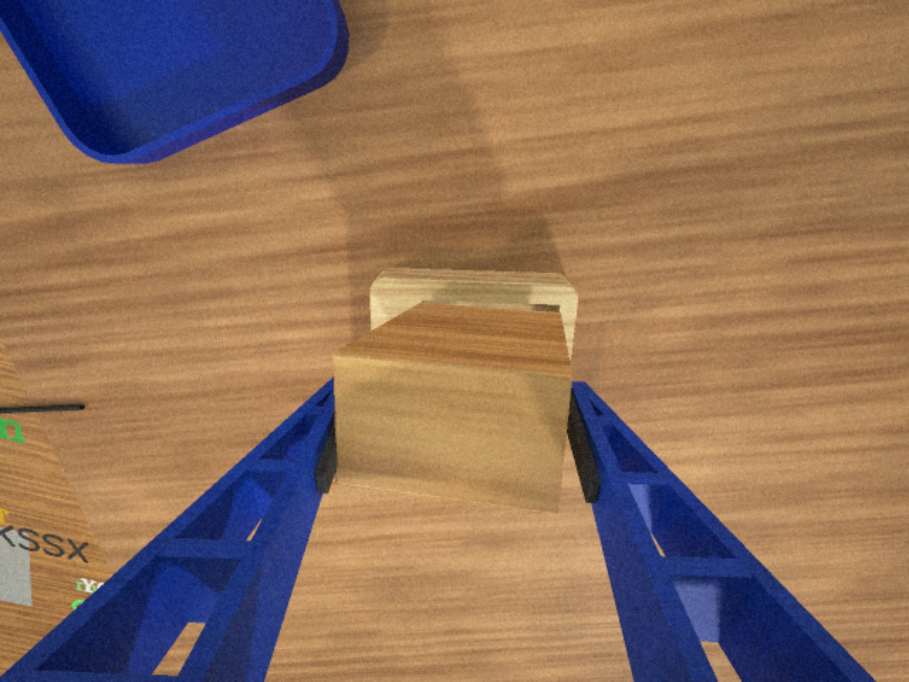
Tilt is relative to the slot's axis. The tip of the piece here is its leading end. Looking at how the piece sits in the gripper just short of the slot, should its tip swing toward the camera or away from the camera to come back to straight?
Its tip should swing 8.5° toward the camera.
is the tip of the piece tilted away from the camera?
yes
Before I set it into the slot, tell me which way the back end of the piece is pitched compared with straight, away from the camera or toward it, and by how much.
Toward the camera by 8.5°
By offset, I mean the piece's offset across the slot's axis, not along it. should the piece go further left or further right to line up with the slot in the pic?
further right
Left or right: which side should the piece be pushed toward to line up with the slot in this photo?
right
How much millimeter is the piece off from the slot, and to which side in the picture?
1.0 mm to the left
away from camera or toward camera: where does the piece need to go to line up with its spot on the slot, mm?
away from camera, 1.4 mm
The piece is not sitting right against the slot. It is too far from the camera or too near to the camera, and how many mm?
Too near to the camera, by 1.4 mm.
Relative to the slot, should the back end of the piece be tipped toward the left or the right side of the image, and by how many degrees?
Toward the right side, 8.3 degrees
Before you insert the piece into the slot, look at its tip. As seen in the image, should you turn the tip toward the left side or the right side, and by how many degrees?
The left side, 8.3 degrees
